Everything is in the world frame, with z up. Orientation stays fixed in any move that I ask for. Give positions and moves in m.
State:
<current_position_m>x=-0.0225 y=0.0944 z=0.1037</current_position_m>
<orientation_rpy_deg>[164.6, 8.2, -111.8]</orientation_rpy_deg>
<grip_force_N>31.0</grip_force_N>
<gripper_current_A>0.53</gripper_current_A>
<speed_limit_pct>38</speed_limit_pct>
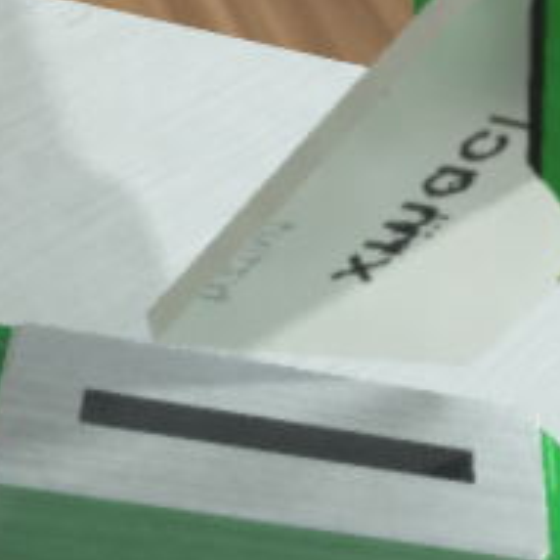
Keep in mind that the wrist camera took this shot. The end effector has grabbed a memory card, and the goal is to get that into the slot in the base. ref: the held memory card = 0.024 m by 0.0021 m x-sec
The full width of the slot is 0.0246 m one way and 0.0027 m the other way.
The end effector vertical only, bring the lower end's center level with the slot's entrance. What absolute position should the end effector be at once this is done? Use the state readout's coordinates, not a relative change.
x=-0.0225 y=0.0944 z=0.0985
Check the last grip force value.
31.0 N
